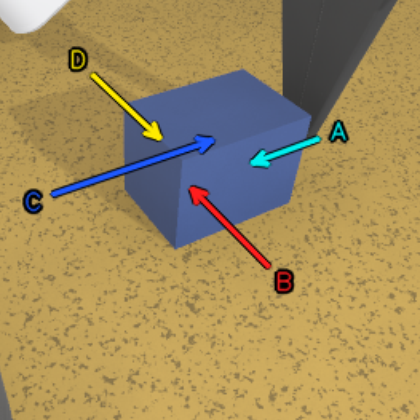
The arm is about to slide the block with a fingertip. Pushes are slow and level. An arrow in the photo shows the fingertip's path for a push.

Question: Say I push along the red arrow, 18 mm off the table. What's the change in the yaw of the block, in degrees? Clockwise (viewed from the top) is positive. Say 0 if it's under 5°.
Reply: 25
